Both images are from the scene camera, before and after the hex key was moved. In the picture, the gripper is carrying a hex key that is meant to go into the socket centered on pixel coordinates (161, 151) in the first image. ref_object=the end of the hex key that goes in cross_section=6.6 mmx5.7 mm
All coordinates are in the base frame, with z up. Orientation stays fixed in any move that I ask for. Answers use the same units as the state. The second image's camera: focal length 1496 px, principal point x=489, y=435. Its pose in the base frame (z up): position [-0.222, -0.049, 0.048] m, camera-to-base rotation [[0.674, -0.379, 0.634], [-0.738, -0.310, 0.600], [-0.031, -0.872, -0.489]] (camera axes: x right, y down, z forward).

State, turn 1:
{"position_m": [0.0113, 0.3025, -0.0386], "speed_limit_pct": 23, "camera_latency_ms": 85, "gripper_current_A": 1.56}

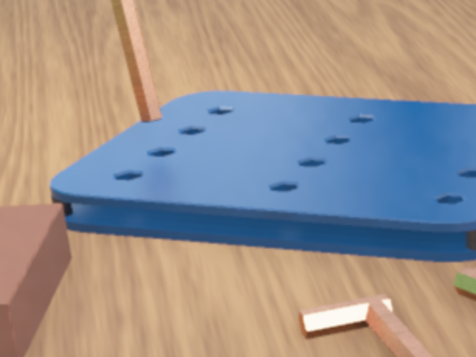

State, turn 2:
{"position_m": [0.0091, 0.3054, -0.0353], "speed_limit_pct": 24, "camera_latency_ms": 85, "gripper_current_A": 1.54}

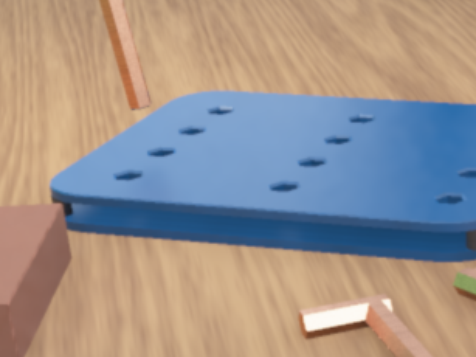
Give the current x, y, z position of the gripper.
[0.0091, 0.3054, -0.0353]

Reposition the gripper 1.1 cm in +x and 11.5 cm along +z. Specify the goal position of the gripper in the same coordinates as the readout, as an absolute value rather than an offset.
[0.0201, 0.3054, 0.0797]

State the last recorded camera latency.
85 ms
